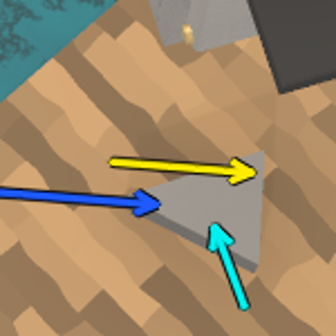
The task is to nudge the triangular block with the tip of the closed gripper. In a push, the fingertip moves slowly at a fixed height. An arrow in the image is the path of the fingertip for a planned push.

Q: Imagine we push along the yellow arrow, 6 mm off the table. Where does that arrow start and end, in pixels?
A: From (112, 162) to (250, 172)

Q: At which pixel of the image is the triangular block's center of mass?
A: (214, 208)

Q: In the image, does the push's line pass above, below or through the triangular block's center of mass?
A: Above it

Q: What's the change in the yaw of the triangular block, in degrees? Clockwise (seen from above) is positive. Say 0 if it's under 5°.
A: 10
